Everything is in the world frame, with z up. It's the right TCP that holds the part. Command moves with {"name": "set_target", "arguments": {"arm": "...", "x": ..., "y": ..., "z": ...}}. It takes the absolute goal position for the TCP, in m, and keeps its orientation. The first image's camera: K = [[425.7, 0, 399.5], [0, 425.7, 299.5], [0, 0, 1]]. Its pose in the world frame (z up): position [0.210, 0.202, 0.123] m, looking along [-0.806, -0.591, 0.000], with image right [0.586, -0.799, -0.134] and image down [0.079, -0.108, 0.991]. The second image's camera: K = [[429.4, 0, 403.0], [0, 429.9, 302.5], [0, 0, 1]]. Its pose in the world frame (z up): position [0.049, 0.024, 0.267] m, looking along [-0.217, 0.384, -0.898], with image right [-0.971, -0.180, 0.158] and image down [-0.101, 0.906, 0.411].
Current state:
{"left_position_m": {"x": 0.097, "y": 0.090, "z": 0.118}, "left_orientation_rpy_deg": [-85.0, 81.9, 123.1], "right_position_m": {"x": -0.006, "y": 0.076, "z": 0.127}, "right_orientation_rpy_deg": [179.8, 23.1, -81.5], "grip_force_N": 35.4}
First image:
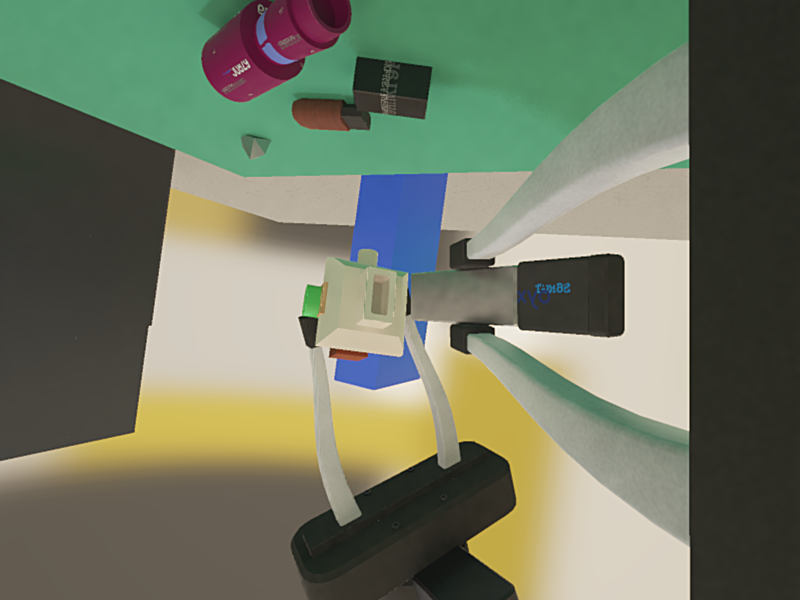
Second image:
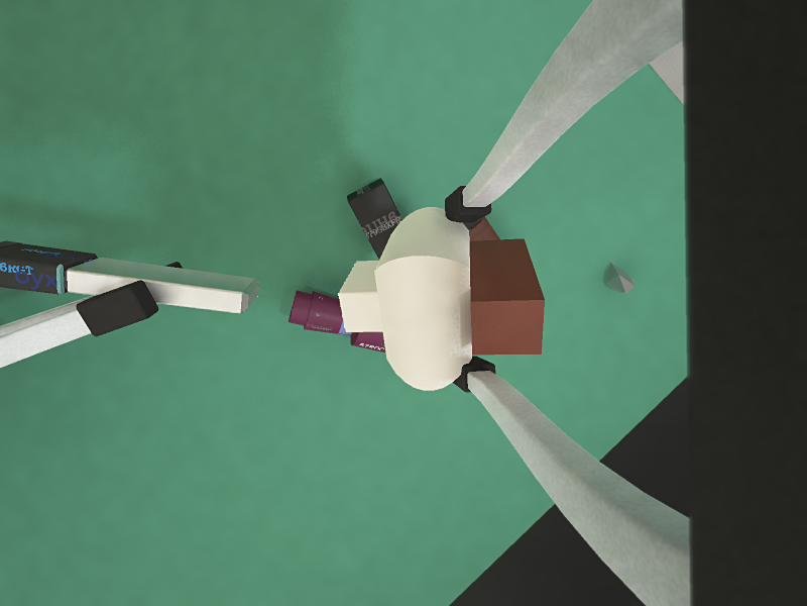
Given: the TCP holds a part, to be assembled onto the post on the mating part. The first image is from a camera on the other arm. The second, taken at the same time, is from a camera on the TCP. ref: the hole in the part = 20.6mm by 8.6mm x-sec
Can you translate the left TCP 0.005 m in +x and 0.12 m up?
{"name": "set_target", "arguments": {"arm": "left", "x": 0.102, "y": 0.090, "z": 0.238}}

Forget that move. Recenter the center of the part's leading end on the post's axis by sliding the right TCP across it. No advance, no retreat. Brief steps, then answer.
Now at {"x": -0.006, "y": 0.076, "z": 0.127}
Move by {"x": 0.000, "y": 0.005, "z": 0.002}
x: -0.006 + 0.000 = -0.006
y: 0.076 + 0.005 = 0.081
z: 0.127 + 0.002 = 0.129
=> {"name": "set_target", "arguments": {"arm": "right", "x": -0.006, "y": 0.081, "z": 0.129}}
